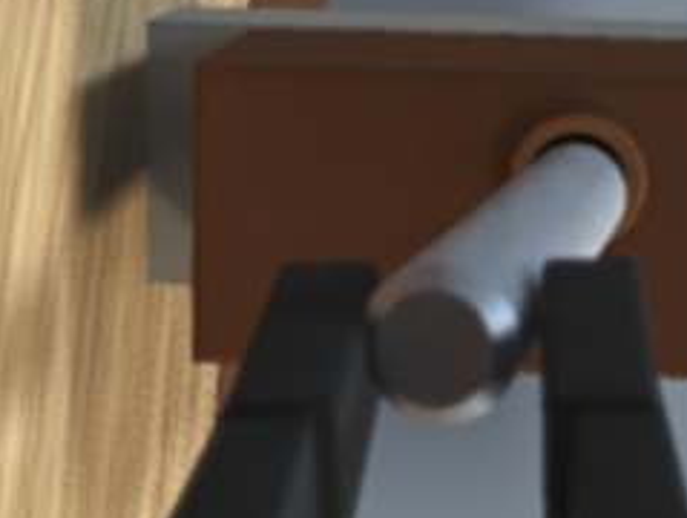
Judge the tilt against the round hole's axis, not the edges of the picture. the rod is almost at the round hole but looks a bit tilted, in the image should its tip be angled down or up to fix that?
its tip should be angled up.
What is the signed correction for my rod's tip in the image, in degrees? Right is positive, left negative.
-9.0°
